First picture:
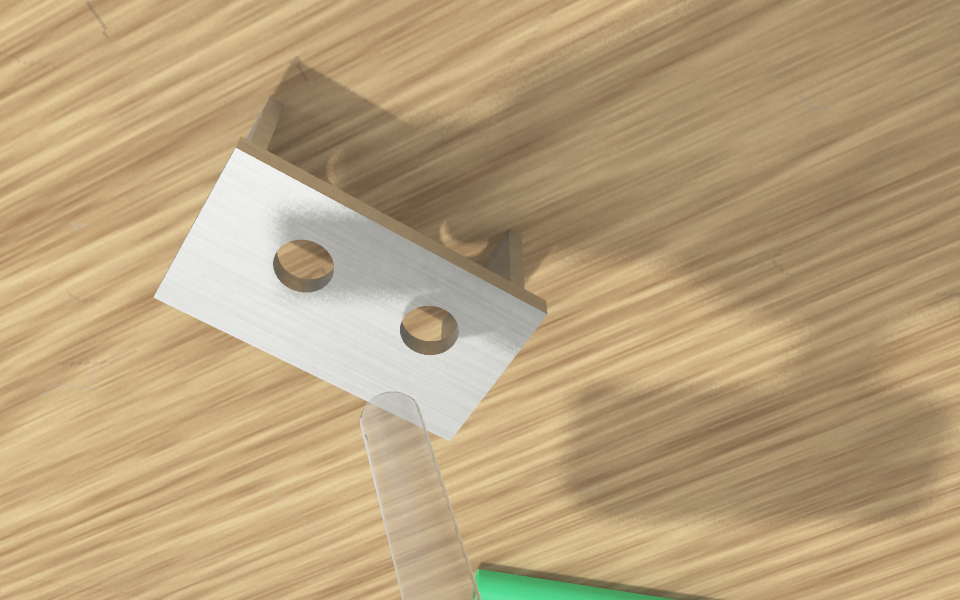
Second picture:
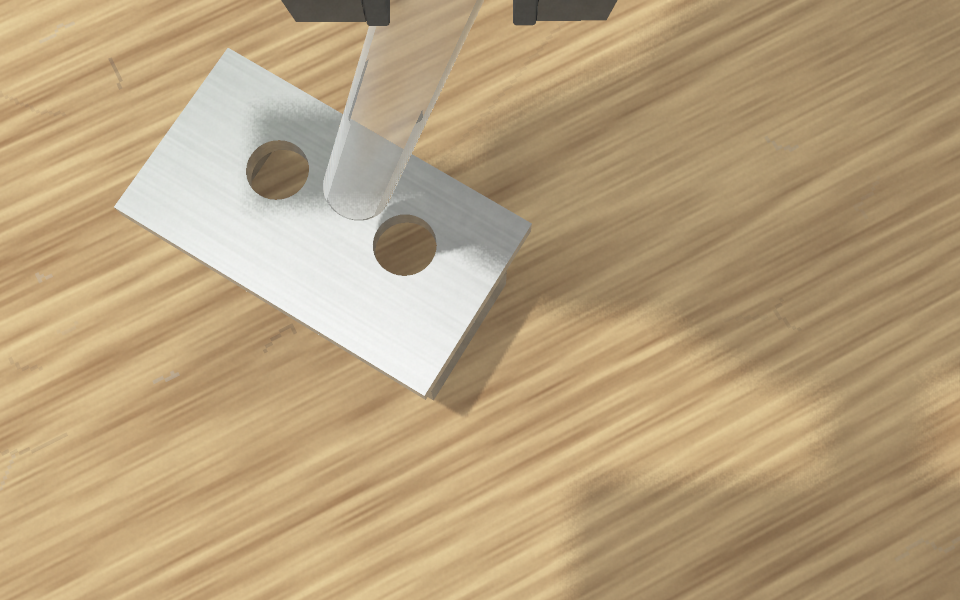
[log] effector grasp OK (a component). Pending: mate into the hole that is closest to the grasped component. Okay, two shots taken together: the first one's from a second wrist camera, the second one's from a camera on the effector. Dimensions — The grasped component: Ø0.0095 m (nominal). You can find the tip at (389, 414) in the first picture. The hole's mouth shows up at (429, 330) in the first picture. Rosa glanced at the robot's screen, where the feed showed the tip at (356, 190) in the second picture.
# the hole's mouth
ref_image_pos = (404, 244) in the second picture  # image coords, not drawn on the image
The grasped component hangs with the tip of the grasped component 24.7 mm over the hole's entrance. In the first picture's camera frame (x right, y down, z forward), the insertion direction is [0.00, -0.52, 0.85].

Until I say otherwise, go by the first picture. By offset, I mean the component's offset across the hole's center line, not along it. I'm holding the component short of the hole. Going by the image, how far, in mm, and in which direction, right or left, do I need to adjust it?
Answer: 5 mm, right
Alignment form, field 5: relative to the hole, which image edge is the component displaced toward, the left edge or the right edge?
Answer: Left edge
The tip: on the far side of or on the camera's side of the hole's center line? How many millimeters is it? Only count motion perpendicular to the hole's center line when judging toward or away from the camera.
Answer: 0 mm
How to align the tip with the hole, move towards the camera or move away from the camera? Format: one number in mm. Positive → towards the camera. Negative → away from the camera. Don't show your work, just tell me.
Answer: 0
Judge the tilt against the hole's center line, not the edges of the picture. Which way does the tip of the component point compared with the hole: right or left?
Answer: Left
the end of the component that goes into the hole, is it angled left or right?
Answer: left
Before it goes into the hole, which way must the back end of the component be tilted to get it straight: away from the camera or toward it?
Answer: The back end must be tilted 3° away from the camera.
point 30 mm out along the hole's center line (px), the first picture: (420, 439)
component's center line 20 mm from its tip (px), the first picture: (412, 496)
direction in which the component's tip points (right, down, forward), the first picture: [-0.23, -0.49, 0.84]
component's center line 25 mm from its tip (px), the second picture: (384, 118)
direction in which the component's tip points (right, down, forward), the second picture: [-0.23, 0.25, 0.94]
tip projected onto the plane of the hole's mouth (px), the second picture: (372, 240)
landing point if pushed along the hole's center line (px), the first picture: (399, 327)
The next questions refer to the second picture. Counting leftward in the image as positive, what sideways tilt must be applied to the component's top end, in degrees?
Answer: 13°
